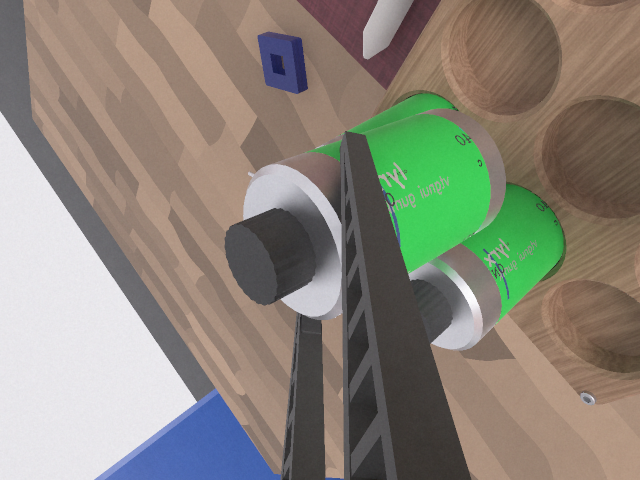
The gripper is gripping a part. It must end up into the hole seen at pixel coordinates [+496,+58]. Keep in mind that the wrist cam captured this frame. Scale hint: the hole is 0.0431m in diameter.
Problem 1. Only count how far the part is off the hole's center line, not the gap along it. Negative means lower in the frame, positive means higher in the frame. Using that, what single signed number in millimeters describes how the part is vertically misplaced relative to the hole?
-24.4 mm
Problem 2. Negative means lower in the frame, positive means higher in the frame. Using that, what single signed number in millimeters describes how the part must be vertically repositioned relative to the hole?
+24.4 mm
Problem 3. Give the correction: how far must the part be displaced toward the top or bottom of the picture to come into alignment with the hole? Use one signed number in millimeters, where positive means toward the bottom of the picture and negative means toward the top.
-24.4 mm
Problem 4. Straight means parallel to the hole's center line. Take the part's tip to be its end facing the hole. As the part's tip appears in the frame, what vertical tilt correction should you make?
Tip tilted up
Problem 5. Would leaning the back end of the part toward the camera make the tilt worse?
Yes
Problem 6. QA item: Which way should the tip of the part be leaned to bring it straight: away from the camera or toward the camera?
The tip should be leaned 4° toward the camera.
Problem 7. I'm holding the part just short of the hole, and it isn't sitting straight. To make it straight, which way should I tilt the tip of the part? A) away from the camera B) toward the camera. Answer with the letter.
B
